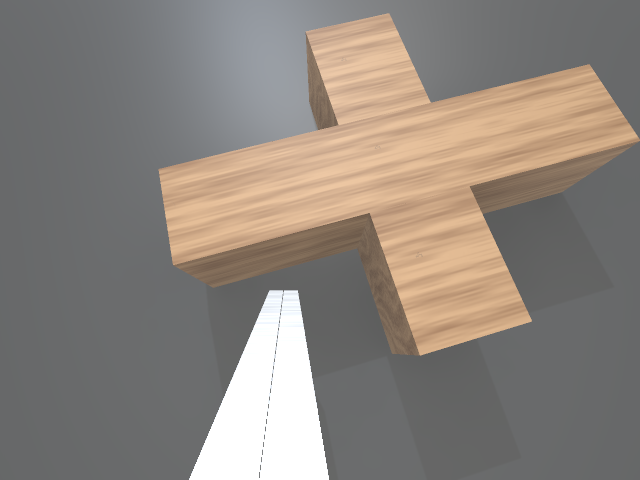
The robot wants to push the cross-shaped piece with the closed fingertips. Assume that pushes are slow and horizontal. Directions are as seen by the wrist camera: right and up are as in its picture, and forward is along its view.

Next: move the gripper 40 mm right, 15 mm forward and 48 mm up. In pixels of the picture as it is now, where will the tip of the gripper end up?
(414, 149)

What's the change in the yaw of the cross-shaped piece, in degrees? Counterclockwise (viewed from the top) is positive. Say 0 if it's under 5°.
0

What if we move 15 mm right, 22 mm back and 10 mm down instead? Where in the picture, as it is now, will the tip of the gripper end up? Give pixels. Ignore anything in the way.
(346, 371)
